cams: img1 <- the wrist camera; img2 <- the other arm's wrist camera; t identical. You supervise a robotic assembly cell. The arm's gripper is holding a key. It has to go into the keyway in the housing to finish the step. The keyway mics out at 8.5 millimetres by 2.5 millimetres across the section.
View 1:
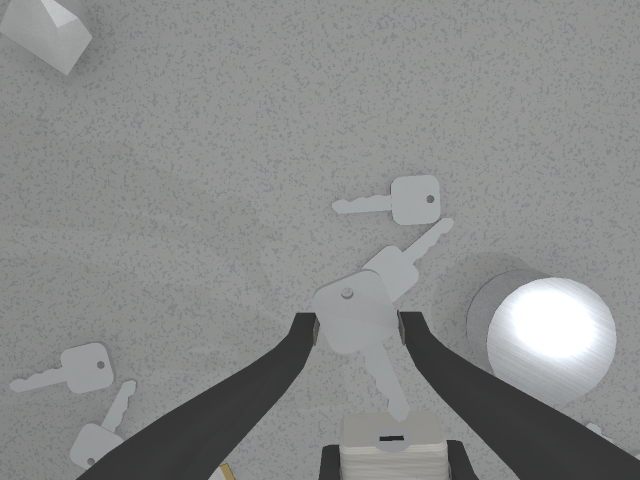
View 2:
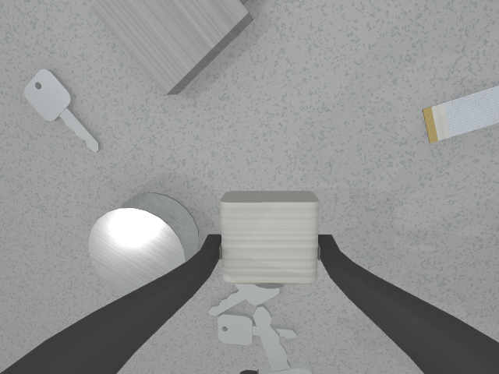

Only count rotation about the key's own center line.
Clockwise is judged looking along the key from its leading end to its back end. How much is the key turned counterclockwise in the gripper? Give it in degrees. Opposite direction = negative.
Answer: -4.9
